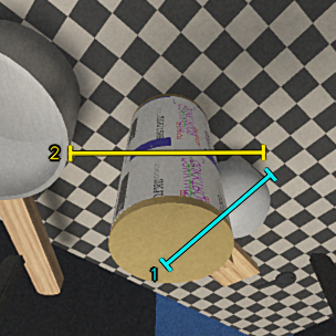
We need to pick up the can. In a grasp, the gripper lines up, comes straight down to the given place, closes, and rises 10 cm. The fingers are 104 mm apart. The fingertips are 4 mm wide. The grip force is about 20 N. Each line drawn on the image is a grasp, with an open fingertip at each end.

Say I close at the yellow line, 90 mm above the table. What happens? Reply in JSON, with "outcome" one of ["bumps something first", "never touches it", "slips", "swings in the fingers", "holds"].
{"outcome": "never touches it"}
